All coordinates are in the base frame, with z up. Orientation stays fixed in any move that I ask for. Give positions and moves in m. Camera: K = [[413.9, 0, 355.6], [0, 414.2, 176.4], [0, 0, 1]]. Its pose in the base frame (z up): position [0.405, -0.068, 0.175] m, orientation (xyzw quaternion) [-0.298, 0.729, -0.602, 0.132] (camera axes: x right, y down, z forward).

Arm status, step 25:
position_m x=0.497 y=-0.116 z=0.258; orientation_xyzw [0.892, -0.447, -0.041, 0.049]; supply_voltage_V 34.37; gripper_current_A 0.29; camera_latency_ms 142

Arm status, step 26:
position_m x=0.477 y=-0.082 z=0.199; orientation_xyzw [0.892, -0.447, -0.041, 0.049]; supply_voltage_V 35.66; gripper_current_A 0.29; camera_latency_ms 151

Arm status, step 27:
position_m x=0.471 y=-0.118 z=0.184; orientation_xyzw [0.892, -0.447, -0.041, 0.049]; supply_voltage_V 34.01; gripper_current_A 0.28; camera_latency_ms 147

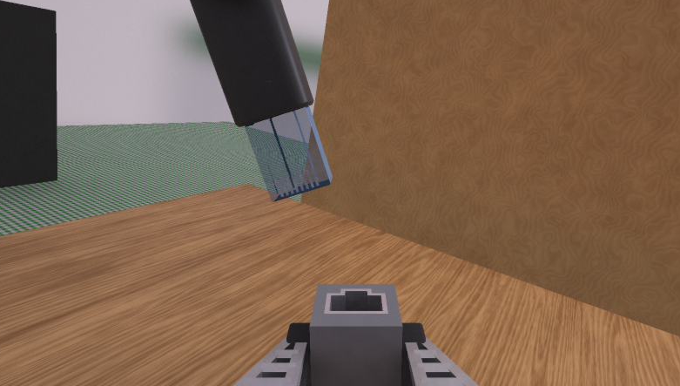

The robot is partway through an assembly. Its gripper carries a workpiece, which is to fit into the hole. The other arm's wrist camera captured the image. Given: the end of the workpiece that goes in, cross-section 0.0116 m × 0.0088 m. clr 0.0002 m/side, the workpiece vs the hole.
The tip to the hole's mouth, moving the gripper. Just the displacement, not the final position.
x=-0.007 y=-0.016 z=-0.028

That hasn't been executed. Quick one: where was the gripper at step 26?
x=0.477 y=-0.082 z=0.199

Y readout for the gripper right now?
-0.118
